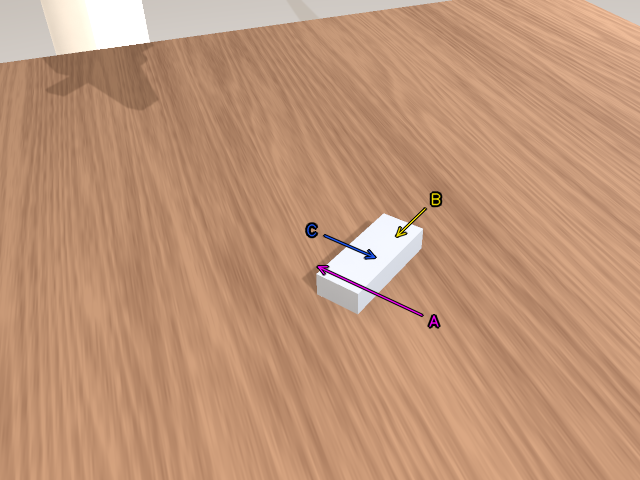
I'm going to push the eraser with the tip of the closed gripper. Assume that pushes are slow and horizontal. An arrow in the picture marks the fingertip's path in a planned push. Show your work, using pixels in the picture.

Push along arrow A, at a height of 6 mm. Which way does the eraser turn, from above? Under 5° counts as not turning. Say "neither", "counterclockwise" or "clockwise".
Center of mass: [371, 260]
Path: [422, 315] to [318, 266]
Looking along the push, its line passes 17 mm left of the center of mass.
Pushing on the left turns it clockwise.
Answer: clockwise
